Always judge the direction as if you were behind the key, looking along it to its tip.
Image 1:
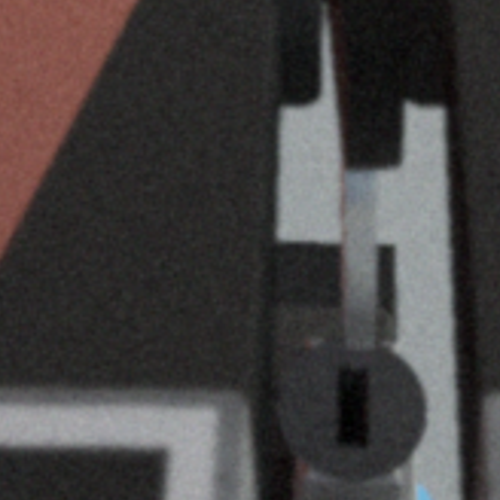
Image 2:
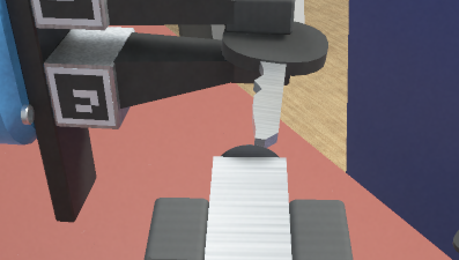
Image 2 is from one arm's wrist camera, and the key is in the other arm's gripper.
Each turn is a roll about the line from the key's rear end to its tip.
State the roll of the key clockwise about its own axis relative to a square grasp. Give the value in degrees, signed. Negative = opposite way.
-5
